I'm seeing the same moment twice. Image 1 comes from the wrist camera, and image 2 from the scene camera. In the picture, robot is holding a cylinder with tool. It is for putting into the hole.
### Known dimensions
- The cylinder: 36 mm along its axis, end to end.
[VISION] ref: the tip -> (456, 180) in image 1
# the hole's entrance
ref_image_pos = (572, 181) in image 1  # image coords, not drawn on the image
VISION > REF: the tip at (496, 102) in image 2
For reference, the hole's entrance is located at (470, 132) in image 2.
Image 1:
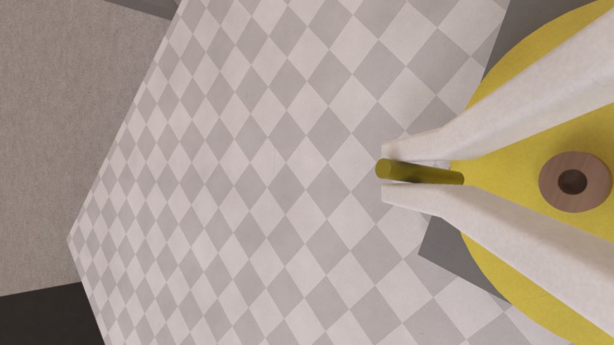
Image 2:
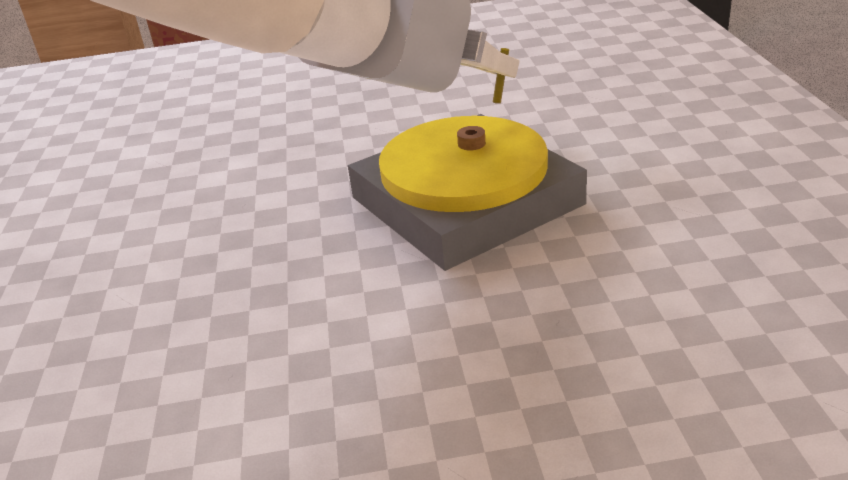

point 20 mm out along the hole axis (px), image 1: (558, 183)
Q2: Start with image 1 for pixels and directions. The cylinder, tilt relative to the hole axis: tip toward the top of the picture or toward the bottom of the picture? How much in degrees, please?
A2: down, 6°
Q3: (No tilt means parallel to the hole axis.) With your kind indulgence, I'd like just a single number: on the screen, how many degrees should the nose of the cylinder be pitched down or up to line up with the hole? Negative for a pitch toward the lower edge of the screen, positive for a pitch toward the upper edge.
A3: +6°
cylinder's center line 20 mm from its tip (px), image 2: (501, 73)
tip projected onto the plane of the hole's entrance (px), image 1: (464, 179)
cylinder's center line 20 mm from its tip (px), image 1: (418, 174)
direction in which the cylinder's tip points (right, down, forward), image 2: [-0.11, 0.87, 0.47]
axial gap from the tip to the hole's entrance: 7.6 mm
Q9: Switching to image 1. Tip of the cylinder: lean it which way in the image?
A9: Left
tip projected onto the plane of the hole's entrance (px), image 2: (497, 112)
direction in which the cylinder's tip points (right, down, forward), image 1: [0.78, 0.10, 0.62]
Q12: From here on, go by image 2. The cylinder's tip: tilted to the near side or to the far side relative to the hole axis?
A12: near side
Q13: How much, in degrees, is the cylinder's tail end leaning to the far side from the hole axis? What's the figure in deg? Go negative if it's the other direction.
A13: 6
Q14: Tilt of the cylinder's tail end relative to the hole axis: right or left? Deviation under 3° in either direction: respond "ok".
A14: right
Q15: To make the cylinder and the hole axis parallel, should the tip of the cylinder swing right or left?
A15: right
